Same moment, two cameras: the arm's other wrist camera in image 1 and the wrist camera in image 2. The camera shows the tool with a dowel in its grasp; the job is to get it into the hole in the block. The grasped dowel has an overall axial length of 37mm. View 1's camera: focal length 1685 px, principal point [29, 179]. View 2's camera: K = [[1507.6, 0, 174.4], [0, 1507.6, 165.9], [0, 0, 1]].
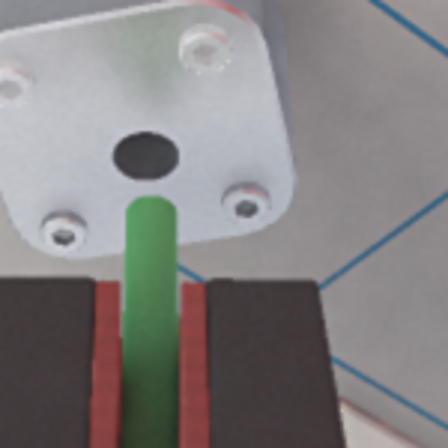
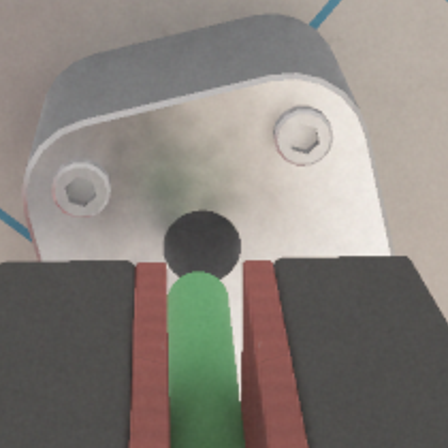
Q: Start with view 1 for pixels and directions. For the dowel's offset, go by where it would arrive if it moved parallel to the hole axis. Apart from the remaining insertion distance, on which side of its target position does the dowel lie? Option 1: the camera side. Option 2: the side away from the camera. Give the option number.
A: 1
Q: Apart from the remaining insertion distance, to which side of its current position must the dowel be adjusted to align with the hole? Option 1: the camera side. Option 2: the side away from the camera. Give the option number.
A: 2
